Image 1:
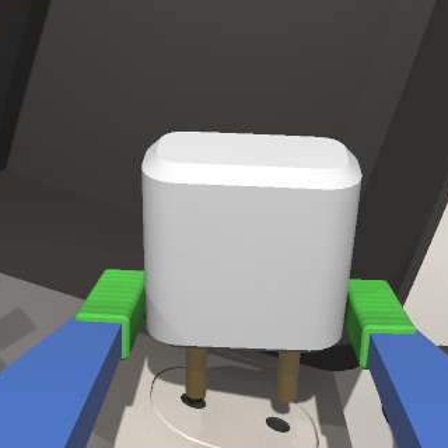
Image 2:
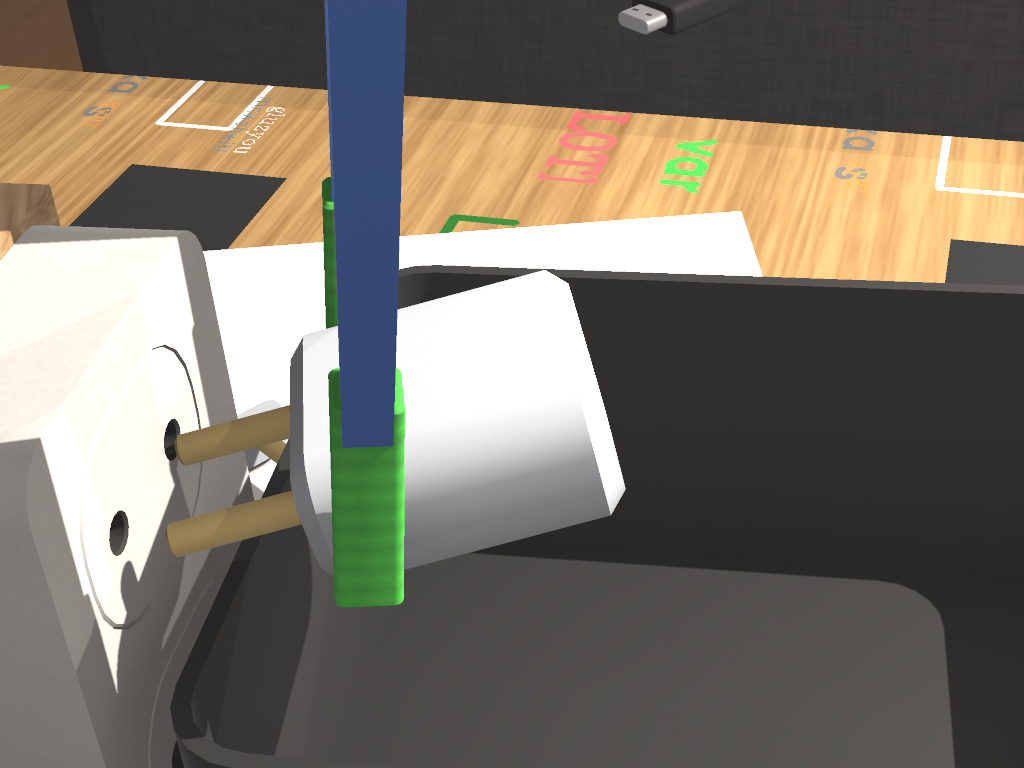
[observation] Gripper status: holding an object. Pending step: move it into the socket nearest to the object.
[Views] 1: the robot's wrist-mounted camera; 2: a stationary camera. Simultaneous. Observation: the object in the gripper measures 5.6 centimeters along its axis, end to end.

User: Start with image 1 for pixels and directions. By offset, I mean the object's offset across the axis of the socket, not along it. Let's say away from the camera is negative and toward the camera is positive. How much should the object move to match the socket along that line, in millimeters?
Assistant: +1 mm
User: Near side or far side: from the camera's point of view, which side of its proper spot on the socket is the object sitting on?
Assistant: Far side
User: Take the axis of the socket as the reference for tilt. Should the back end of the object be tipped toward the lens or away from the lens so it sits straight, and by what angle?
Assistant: Away from the lens, 14°
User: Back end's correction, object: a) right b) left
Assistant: a
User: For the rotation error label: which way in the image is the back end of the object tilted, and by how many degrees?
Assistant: Left, 14°
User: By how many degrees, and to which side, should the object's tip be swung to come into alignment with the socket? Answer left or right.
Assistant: 14 degrees, left
